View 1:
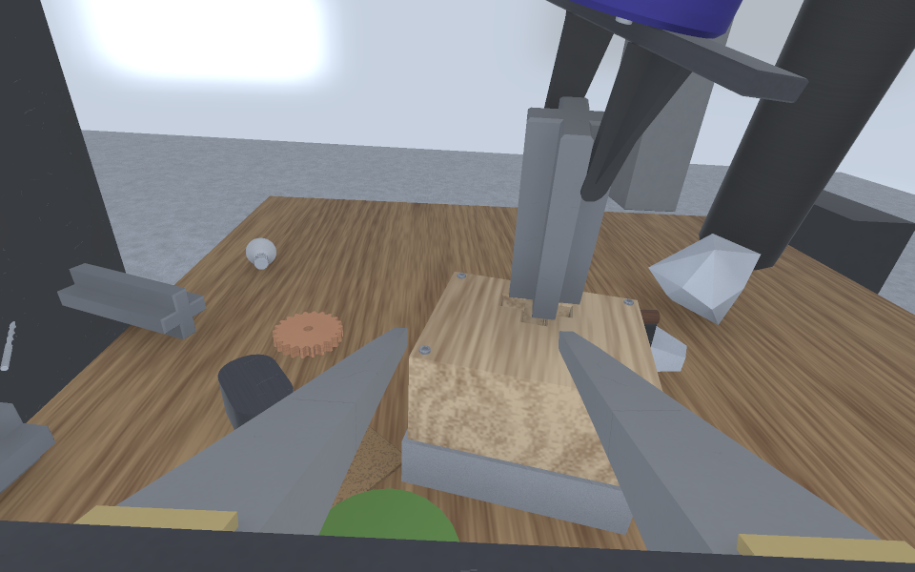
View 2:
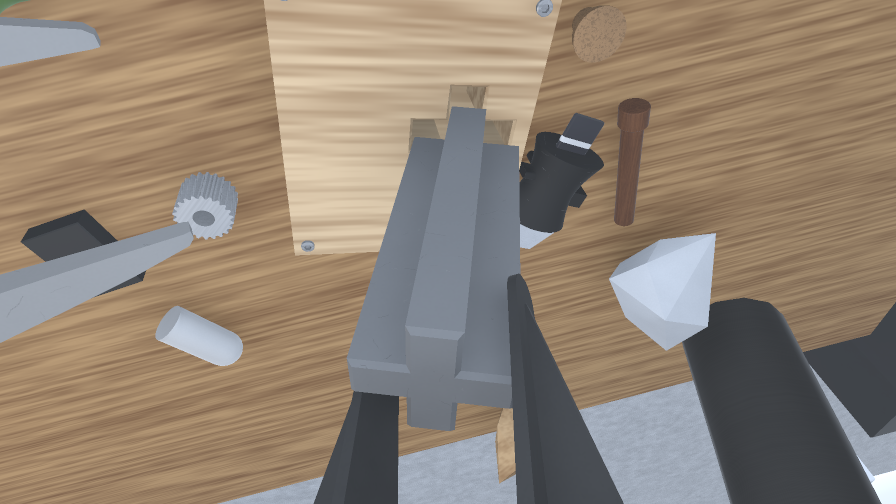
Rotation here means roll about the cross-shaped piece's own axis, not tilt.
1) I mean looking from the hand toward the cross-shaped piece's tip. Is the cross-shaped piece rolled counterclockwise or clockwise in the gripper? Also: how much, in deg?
28° clockwise
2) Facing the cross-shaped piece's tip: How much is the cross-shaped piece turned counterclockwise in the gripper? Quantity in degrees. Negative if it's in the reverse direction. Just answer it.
28
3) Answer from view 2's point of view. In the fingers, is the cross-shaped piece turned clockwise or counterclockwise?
Clockwise
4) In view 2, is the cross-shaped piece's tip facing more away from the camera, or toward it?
Away
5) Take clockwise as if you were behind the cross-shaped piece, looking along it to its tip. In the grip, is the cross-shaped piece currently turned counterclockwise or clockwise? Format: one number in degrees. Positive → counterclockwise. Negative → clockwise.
-28
